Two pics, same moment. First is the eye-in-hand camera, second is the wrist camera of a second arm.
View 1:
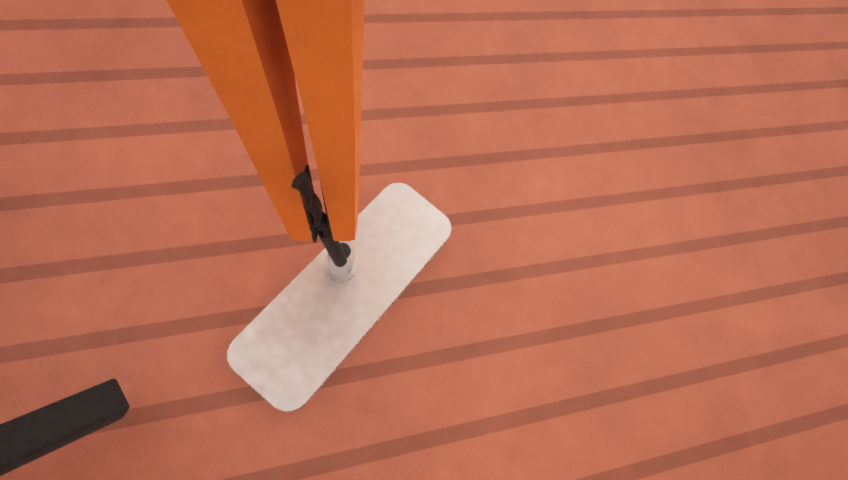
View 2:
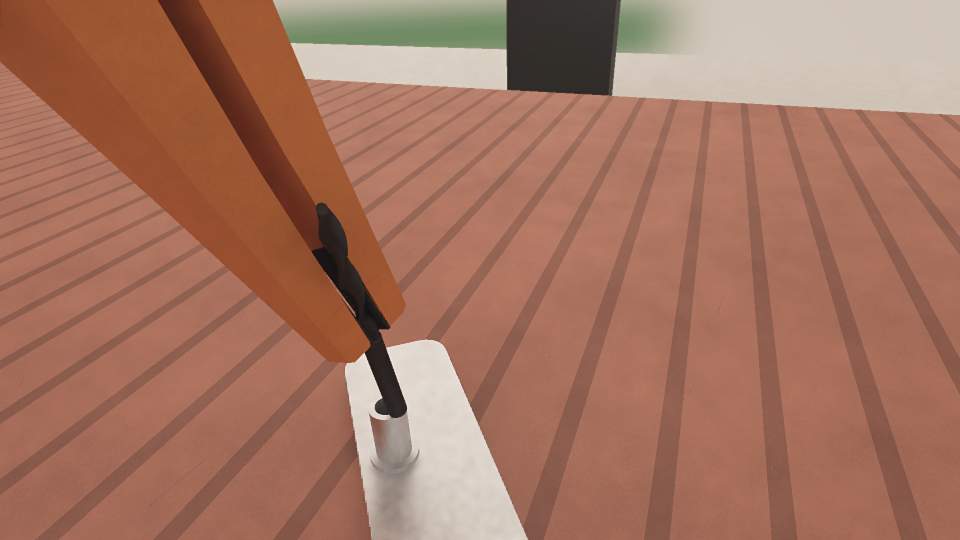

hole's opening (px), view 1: (341, 250)
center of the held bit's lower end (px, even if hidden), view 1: (340, 260)
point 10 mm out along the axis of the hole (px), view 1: (342, 241)
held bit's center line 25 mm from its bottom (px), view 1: (328, 237)
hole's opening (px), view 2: (387, 405)
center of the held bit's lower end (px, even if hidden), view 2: (398, 410)
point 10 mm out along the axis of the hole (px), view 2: (382, 378)
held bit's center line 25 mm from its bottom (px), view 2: (375, 350)
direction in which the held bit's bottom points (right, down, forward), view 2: [0.13, 0.76, 0.64]
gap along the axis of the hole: 0.5 mm
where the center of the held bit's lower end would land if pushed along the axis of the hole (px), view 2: (398, 412)
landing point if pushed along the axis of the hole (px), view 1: (340, 261)

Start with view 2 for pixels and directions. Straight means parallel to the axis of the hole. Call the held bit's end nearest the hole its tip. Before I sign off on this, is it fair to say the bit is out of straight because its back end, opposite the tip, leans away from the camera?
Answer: No

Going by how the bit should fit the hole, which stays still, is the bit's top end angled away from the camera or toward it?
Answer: The top end is angled 7 degrees toward the camera.

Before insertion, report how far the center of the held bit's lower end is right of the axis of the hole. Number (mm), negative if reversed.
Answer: 2.7

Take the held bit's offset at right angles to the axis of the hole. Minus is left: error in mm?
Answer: 2.7 mm

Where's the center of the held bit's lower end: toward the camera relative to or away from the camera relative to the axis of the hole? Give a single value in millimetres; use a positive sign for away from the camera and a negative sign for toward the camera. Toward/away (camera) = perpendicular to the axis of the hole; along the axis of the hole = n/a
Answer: -3.4

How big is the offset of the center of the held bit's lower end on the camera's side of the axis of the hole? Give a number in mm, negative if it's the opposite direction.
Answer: 3.4

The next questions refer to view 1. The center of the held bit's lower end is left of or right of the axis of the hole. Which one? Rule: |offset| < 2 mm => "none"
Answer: none
